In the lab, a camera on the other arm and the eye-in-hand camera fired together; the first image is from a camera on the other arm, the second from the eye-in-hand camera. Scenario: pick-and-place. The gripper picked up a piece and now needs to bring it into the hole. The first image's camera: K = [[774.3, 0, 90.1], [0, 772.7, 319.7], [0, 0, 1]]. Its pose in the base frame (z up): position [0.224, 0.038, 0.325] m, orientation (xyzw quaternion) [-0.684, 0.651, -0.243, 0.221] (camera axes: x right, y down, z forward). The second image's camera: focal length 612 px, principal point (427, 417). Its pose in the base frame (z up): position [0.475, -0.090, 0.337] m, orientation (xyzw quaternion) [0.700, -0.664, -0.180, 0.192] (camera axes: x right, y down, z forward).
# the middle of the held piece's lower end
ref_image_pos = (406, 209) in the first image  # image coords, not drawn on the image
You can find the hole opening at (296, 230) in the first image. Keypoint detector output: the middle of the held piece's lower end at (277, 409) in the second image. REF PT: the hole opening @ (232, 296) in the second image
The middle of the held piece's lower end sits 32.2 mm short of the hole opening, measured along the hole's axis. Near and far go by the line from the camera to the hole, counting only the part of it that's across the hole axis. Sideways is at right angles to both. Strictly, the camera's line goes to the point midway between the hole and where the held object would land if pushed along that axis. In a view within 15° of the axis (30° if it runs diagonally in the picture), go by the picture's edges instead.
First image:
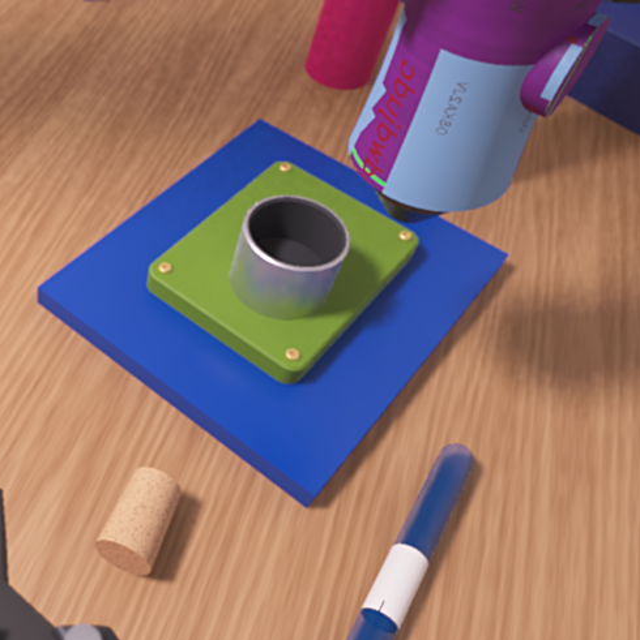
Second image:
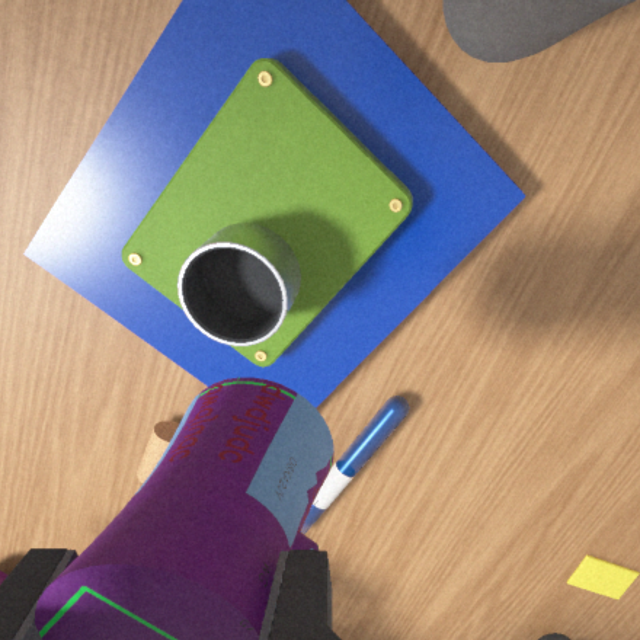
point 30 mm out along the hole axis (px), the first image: (322, 159)
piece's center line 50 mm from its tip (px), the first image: (475, 49)
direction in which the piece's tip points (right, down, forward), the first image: [0.01, 0.61, 0.79]
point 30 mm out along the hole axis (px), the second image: (203, 333)
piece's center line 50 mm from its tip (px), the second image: (219, 520)
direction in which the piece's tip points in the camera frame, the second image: [0.05, -0.51, 0.86]
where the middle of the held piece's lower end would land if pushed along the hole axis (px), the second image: (296, 362)
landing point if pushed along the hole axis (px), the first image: (368, 285)

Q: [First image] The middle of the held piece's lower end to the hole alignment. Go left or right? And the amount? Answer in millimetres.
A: left, 27 mm

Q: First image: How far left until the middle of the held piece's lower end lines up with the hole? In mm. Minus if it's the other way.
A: 27

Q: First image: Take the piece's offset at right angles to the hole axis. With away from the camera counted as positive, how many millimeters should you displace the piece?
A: 12 mm

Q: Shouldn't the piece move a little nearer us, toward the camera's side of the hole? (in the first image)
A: No

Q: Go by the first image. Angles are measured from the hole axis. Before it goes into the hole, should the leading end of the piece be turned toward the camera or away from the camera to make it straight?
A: toward

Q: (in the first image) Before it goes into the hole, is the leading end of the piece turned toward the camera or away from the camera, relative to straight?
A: away
